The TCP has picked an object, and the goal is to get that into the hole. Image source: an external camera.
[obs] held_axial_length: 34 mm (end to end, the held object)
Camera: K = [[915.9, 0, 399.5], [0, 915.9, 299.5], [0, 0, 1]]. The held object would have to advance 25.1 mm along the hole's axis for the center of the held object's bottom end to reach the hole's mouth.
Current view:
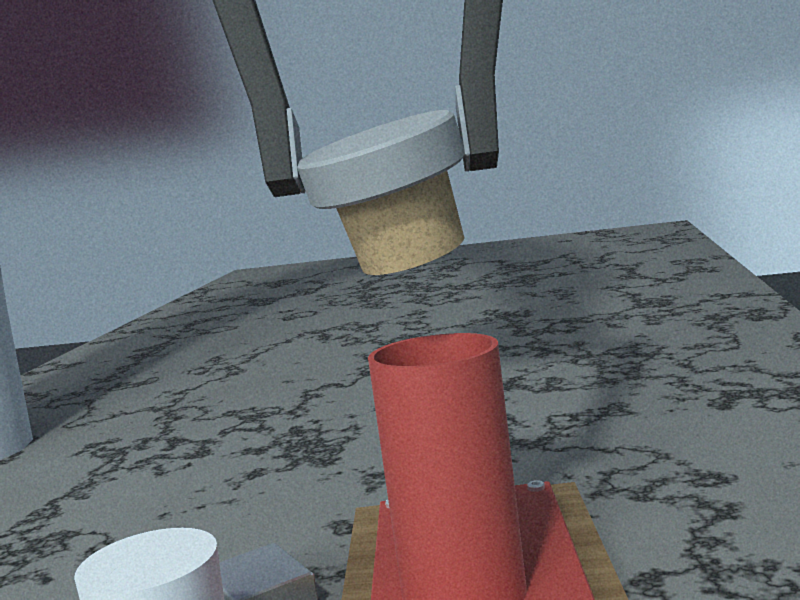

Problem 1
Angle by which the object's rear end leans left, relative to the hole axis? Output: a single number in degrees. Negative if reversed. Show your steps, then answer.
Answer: Bottom at (413, 253)
30 mm back along its center line: (378, 148)
If it were straight, that would be at (398, 143)
The difference has a component of 21.1 px left
At about 3.75 px/mm, that's 21.1 / 3.75 = 5.6 mm
Its rear end leans asin(5.6 / 30) = 11° that way, so its bottom points right
Answer: 11
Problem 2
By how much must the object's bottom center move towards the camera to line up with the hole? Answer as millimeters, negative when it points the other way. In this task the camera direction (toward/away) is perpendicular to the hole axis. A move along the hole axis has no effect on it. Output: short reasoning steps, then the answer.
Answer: Bottom at (413, 253), hole at (432, 349)
Gap along the axis ≈ 25.1 mm
Pushed straight in, it lands at (424, 341)
Its miss has a component of 8.5 px farther from the camera
Scale that way ≈ 0.84 px/mm
Offset = 8.5 / 0.84 = 10.1 mm
Answer: 10.1
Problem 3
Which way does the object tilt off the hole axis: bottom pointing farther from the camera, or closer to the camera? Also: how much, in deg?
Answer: farther, 7°
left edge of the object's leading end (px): (362, 269)
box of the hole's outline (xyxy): [373, 334, 492, 366]
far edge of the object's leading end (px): (410, 241)
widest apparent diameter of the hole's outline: 119 px
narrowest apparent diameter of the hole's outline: 28 px
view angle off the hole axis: 76°
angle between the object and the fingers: 32°
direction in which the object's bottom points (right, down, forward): [0.31, 0.91, 0.28]
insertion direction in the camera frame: [0.13, 0.98, 0.18]
